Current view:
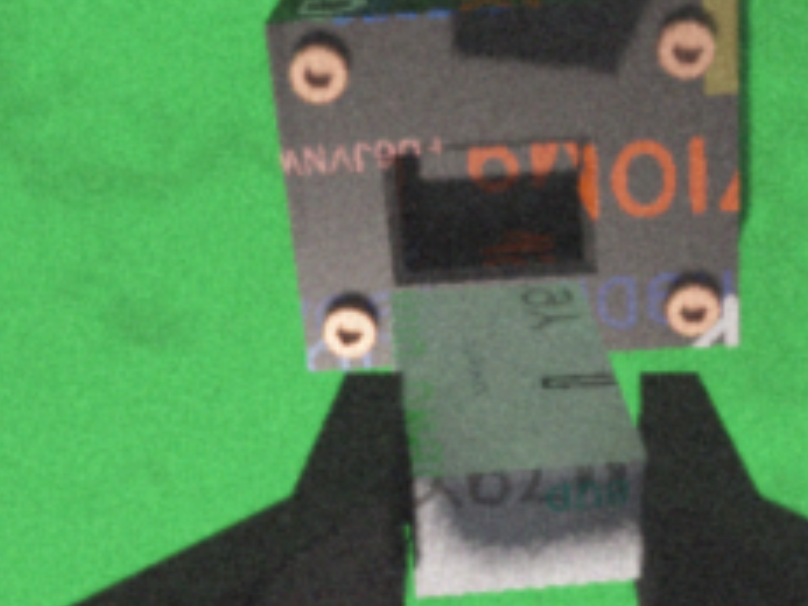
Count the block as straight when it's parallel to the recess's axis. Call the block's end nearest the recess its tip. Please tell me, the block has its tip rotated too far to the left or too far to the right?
Too far to the left.
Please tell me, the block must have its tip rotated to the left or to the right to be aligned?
To the right.
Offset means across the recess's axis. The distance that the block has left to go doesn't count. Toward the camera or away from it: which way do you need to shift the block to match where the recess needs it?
Toward
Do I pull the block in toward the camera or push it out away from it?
Pull it in toward the camera, 2 mm.
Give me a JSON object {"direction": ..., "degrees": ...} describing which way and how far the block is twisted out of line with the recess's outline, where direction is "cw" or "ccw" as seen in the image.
{"direction": "cw", "degrees": 4}
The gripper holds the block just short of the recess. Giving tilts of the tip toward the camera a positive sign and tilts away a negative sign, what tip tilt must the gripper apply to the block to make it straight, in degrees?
-4°
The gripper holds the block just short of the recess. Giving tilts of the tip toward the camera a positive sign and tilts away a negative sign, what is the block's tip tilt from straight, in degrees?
+4°
